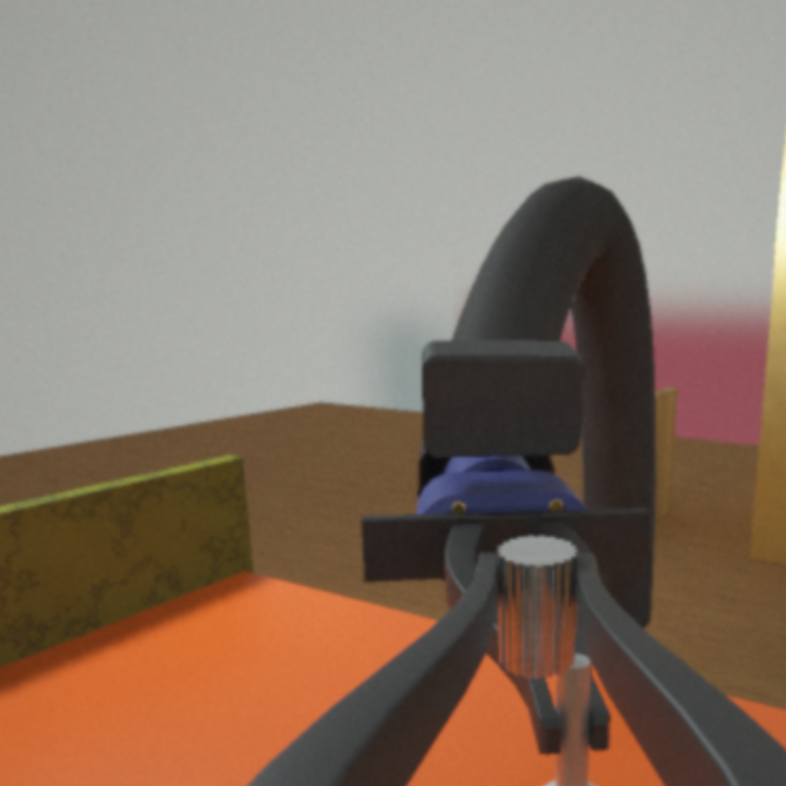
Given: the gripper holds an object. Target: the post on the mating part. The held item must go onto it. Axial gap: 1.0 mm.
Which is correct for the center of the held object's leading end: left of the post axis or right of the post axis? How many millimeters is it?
Left, 6.9 mm
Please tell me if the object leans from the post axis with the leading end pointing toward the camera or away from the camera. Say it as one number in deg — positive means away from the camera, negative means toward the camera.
+6
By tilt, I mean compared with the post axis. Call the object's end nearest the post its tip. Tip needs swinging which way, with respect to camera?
Toward the camera.
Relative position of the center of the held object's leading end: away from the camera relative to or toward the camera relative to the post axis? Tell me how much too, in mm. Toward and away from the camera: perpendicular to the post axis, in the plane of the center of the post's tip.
Toward, 1.2 mm
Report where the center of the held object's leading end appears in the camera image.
(537, 658)
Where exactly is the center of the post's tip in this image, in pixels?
(573, 660)
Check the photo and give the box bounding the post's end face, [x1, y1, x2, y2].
[556, 653, 590, 668]
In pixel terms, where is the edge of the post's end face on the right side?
(590, 661)
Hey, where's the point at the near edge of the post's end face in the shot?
(573, 668)
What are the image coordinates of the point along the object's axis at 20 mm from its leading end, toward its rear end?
(537, 559)
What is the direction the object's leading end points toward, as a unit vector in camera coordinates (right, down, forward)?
[0.00, 0.96, 0.28]
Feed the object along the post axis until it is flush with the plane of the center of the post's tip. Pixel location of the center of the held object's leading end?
(537, 662)
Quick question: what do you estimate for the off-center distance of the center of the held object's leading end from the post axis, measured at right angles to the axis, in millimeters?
7.0 mm
